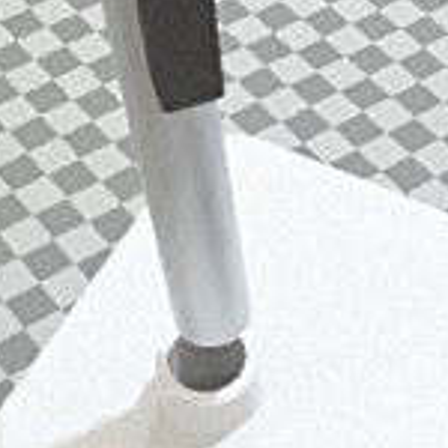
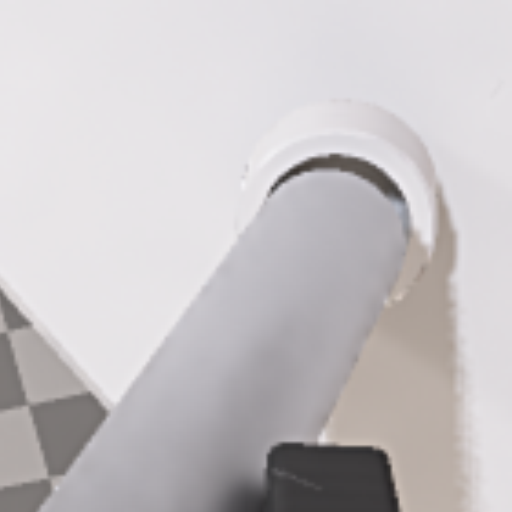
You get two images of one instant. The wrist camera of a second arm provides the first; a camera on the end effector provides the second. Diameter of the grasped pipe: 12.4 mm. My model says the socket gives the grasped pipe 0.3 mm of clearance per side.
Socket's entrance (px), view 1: (207, 357)
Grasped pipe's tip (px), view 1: (212, 314)
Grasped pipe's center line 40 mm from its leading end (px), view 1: (176, 129)
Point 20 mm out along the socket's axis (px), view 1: (194, 290)
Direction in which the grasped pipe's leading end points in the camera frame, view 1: [0.09, 0.66, 0.74]
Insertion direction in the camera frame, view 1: [0.06, 0.57, 0.82]
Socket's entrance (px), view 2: (334, 227)
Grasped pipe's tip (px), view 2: (328, 244)
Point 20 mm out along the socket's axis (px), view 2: (324, 303)
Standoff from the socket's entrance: 11.6 mm
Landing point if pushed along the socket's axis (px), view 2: (334, 203)
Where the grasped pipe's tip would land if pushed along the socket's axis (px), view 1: (219, 352)
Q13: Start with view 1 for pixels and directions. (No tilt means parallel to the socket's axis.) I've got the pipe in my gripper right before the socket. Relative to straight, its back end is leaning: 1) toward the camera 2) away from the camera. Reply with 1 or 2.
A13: 2
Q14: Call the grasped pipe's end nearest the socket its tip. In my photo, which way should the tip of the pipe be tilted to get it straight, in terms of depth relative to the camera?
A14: Away from the camera
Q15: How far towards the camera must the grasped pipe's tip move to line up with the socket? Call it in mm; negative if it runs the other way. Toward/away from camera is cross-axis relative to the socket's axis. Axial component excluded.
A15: 0.5
